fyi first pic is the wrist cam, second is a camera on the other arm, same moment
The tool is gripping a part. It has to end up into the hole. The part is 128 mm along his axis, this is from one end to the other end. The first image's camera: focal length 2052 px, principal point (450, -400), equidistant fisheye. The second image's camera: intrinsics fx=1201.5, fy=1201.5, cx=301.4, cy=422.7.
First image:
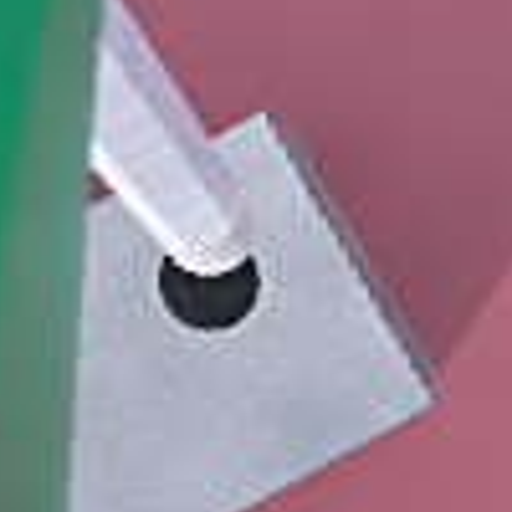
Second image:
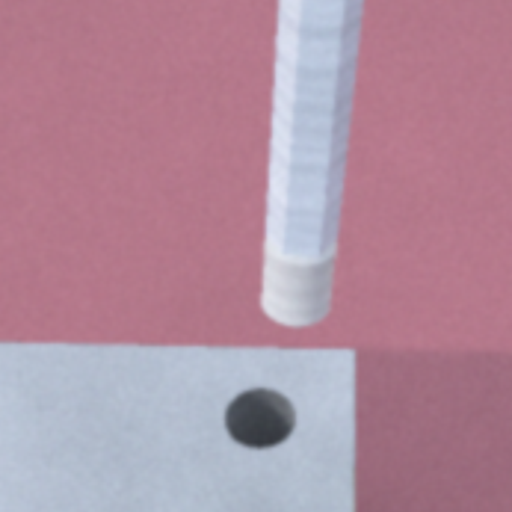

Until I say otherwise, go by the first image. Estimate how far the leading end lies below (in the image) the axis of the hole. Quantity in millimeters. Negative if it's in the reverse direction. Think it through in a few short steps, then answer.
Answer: Leading end at (211, 229), hole at (209, 281)
Gap along the axis ≈ 23.6 mm
Pushed straight in, it lands at (235, 229)
Its miss has a component of 52.9 px toward the top of the picture
Scale that way ≈ 8.81 px/mm
Offset = 52.9 / 8.81 = 6.0 mm
Answer: -6.0

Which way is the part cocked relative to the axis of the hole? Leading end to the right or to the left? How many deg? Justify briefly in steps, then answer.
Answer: Leading end at (211, 229)
30 mm back along its center line: (154, 154)
If it were straight, that would be at (171, 229)
The difference has a component of 19.8 px to the left
At about 11.42 px/mm, that's 19.8 / 11.42 = 1.7 mm
Its tail end leans asin(1.7 / 30) = 3° that way, so its leading end points to the right
Answer: Right, 3°

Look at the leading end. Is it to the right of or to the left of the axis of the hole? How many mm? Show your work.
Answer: Leading end at (211, 229), hole at (209, 281)
Gap along the axis ≈ 23.6 mm
Pushed straight in, it lands at (235, 229)
Its miss has a component of 25.9 px to the right
Scale that way ≈ 8.89 px/mm
Offset = 25.9 / 8.89 = 2.9 mm
Answer: Right, 2.9 mm

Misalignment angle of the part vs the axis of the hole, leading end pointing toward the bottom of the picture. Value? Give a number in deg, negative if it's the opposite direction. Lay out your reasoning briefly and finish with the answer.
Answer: Leading end at (211, 229)
30 mm back along its center line: (154, 154)
If it were straight, that would be at (171, 229)
The difference has a component of 74.9 px toward the top of the picture
At about 11.4 px/mm, that's 74.9 / 11.4 = 6.6 mm
Its tail end leans asin(6.6 / 30) = 13° that way, so its leading end points toward the bottom of the picture
Answer: +13
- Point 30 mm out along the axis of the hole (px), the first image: (173, 289)
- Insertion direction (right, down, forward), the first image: [0.00, 0.30, 0.95]
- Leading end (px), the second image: (295, 308)
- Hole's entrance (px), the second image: (260, 418)
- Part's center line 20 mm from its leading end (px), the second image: (305, 191)
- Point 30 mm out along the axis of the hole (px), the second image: (253, 300)
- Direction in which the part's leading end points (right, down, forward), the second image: [-0.07, 0.70, 0.71]
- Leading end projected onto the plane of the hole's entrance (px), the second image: (296, 399)
